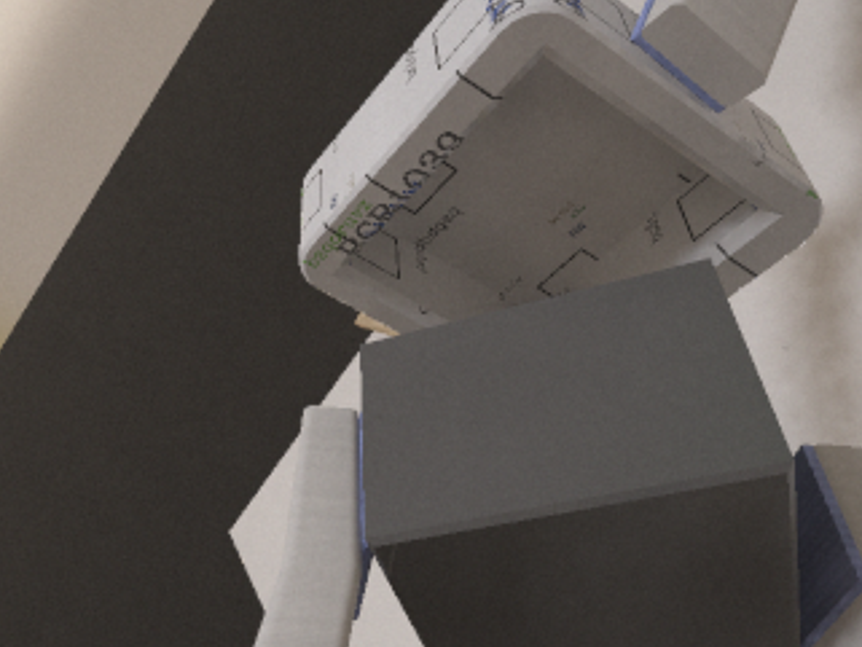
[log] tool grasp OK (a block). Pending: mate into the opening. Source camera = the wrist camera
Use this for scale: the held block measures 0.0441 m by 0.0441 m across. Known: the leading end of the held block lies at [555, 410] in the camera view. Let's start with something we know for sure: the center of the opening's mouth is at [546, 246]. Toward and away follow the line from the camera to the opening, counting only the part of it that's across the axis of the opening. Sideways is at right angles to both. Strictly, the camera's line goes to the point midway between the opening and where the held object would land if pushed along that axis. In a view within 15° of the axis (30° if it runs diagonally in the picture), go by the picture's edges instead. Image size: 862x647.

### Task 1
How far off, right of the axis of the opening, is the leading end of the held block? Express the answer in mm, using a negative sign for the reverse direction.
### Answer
-3.9
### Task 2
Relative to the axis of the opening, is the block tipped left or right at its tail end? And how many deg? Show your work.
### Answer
Leading end at [555, 410]
30 mm back along its center line: [593, 591]
If it were straight, that would be at [593, 591]
The difference has a component of 0.0 px right
At about 8.59 px/mm, that's 0.0 / 8.59 = 0.0 mm
Its tail end leans asin(0.0 / 30) = 0° that way
=> 0 degrees
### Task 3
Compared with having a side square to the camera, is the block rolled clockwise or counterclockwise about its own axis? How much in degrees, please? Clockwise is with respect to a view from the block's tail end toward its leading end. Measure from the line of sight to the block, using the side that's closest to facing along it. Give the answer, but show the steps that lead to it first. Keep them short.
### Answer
Across its leading end, its midline runs from [410, 440] to [715, 376]
Square to the camera, that would run from [408, 436] to [715, 380]
So it's rolled about 2° counterclockwise
=> Counterclockwise, 2 degrees
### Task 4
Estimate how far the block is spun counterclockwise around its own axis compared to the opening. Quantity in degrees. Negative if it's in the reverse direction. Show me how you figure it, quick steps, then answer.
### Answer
Across its leading end, its midline runs from [410, 440] to [715, 376]
Matched to the opening, that would run from [456, 484] to [675, 319]
So it's rolled about 35° clockwise
=> -35
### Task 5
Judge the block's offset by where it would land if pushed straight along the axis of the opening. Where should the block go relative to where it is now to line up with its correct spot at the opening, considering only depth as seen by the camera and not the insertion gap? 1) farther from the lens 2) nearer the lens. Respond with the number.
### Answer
2
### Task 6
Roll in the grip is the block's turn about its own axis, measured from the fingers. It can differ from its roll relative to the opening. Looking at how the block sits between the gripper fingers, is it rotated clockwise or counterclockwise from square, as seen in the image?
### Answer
Counterclockwise
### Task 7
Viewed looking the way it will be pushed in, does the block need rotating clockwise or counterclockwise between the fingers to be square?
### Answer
clockwise
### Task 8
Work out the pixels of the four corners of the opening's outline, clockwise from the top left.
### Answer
[545, 62], [763, 217], [548, 384], [347, 272]
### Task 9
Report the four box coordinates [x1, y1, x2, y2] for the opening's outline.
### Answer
[347, 62, 763, 384]
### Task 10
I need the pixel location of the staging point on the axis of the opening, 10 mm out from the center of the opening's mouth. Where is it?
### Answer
[556, 287]
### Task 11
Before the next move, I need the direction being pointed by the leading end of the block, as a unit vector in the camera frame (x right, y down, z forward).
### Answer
[0.06, -0.72, 0.69]
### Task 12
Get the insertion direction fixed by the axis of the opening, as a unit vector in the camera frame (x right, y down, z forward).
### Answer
[0.06, -0.72, 0.69]
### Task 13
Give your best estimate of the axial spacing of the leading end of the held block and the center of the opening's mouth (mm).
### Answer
28.9 mm
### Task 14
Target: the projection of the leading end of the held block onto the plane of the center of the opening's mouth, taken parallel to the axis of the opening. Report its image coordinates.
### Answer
[528, 279]
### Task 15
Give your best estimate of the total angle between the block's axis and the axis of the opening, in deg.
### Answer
0 degrees
